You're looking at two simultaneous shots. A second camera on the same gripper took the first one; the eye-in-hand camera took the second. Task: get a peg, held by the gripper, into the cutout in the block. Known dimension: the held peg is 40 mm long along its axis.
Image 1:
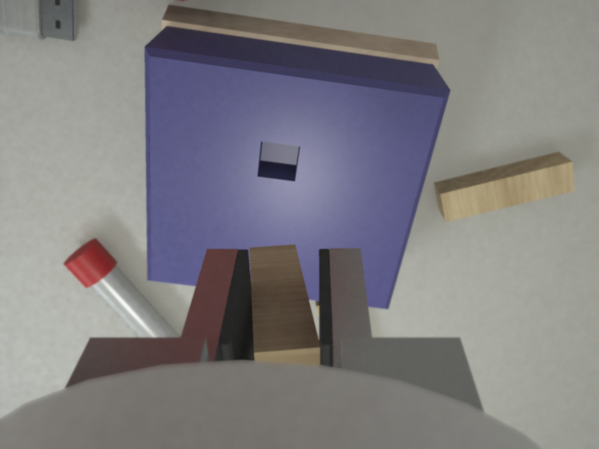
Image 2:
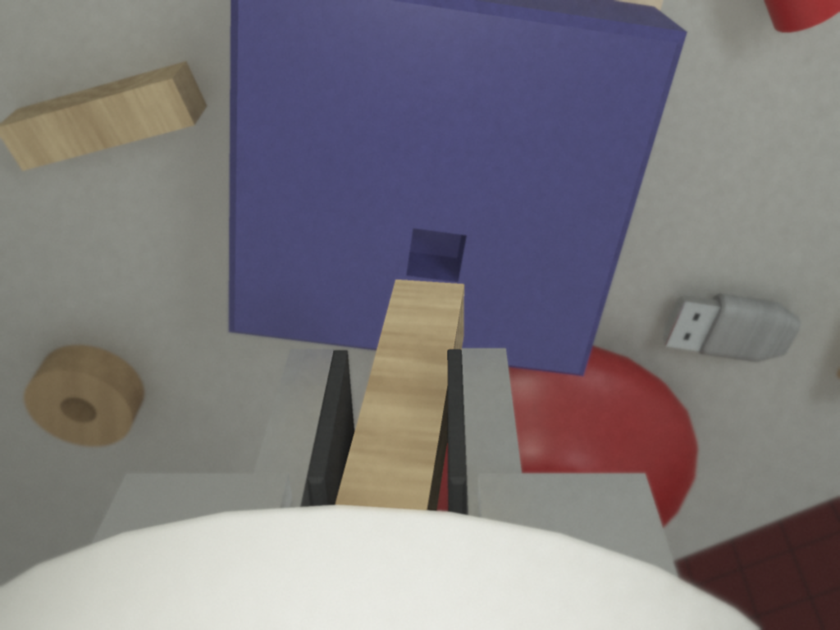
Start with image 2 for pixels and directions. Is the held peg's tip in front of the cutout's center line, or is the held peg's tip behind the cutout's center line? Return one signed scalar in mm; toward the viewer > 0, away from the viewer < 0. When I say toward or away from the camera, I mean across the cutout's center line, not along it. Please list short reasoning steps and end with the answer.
Image 2: tip at (430, 307), cutout at (436, 255)
Image 1: tip at (273, 266), cutout at (278, 161)
Let g be the gap along the axis, d the offset away from image 2's camera, and s the offset to the right in image 2
s ≈ -0.8 mm
In image 2 it looks 7.7 mm out along the axis: 0.45 g + 0.89 d = 7.7
In image 1 it looks 23.0 mm out along the axis: 0.43 g - 0.9 d + 0.12 s = 23.0
Solving: g = 34.9 mm, d = -9.0 mm
=> +9.0
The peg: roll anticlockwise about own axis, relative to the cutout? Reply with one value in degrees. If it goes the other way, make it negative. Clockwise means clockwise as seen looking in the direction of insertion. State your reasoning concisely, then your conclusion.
Across its tip, its midline runs from (397, 305) to (464, 310)
Matched to the cutout, that would run from (397, 301) to (463, 313)
So it's rolled about 9° anticlockwise
=> +9
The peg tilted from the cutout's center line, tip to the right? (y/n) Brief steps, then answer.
Tip at (430, 307)
30 mm back along its center line: (396, 471)
If it were straight, that would be at (427, 440)
The difference has a component of 31.2 px to the left
At about 8.45 px/mm, that's 31.2 / 8.45 = 3.7 mm
Its rear end leans asin(3.7 / 30) = 7° that way, so its tip points to the right
=> Yes
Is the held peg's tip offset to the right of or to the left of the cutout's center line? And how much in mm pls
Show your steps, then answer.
Tip at (430, 307), cutout at (436, 255)
Gap along the axis ≈ 34.9 mm
Pushed straight in, it lands at (432, 212)
Its miss has a component of 3.9 px to the left
Scale that way ≈ 5.25 px/mm
Offset = 3.9 / 5.25 = 0.7 mm
=> Left, 0.7 mm
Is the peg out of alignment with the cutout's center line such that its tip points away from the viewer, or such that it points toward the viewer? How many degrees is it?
Toward, 11°
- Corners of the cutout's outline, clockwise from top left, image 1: (260, 141), (300, 146), (295, 181), (257, 176)
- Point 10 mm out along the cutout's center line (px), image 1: (276, 178)
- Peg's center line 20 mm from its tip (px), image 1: (279, 311)
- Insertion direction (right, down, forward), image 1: [0.02, -0.52, 0.85]
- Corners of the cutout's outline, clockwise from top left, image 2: (412, 228), (466, 235), (458, 282), (406, 275)
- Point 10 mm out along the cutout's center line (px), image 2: (435, 280)
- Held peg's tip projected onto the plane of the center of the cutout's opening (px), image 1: (281, 192)
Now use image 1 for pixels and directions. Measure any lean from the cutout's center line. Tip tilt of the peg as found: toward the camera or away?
As found, the tip is tilted 12° away from the camera.
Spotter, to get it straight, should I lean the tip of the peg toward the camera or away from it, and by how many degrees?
Toward the camera, 12°
